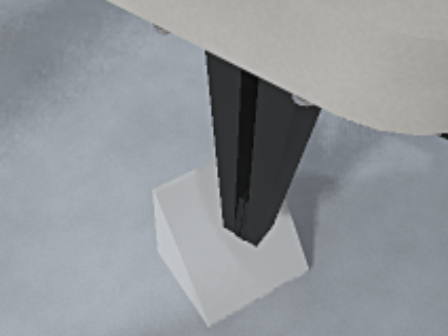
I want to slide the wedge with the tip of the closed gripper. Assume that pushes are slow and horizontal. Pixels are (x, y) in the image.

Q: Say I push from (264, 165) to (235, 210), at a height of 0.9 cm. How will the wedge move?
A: It slides along with almost no turn.
